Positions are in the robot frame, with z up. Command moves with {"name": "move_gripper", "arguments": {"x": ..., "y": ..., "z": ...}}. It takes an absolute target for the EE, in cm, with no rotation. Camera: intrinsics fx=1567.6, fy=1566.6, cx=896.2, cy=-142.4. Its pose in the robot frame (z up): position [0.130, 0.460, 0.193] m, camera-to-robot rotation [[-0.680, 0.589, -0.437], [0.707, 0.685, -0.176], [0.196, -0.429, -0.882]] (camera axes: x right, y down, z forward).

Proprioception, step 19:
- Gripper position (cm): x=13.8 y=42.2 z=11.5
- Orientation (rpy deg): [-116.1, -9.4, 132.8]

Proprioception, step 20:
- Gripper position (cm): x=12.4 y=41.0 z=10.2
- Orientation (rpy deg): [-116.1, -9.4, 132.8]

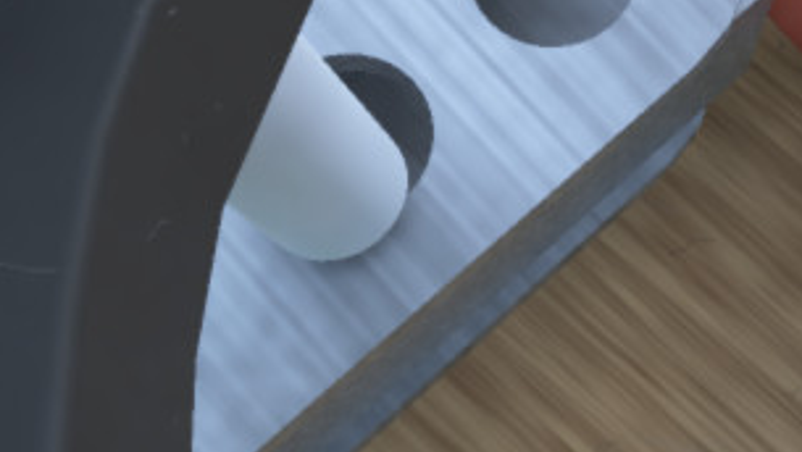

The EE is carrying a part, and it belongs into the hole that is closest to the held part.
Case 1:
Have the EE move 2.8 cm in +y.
{"name": "move_gripper", "arguments": {"x": 12.4, "y": 43.8, "z": 10.2}}

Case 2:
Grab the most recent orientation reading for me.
[-116.1, -9.4, 132.8]

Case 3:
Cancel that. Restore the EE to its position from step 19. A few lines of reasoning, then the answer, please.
Now at x=12.4 y=41.0 z=10.2
Move by x=1.4 y=1.2 z=1.3
x: 12.4 + 1.4 = 13.8
y: 41.0 + 1.2 = 42.2
z: 10.2 + 1.3 = 11.5
Answer: {"name": "move_gripper", "arguments": {"x": 13.8, "y": 42.2, "z": 11.5}}

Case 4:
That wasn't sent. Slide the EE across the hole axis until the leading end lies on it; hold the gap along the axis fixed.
{"name": "move_gripper", "arguments": {"x": 12.1, "y": 40.6, "z": 10.2}}
